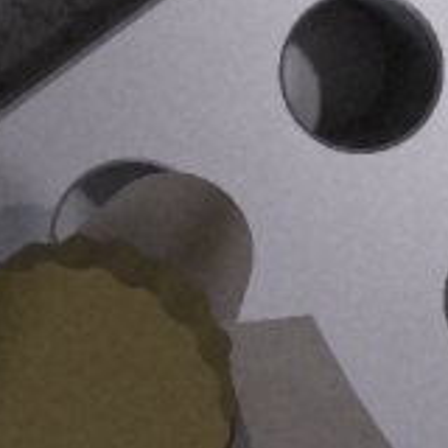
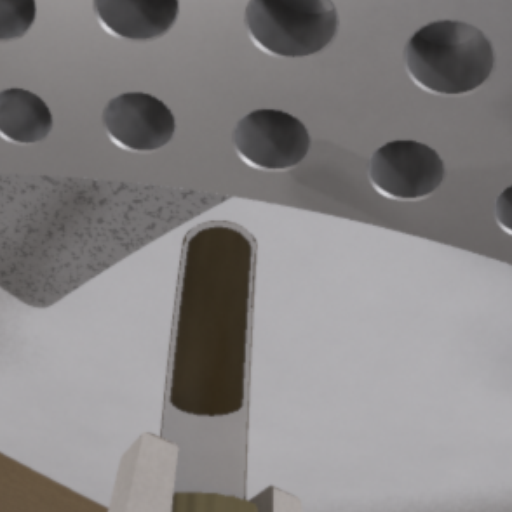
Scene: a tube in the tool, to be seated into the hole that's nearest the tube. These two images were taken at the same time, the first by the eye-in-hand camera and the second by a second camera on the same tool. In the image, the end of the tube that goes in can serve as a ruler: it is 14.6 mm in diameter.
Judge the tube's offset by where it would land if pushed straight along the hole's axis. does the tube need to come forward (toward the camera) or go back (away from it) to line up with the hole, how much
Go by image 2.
forward, 2.6 mm

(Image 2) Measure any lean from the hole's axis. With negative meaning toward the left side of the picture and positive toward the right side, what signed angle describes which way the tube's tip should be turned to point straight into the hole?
+10°

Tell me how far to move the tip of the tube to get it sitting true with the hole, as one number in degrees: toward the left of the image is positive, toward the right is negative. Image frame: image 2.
-10°

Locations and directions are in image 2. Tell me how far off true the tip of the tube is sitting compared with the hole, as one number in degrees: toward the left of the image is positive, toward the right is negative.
10°

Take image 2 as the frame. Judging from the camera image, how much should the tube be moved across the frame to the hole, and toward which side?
3.3 mm toward the right

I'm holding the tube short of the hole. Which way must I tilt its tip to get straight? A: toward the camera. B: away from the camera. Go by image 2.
B
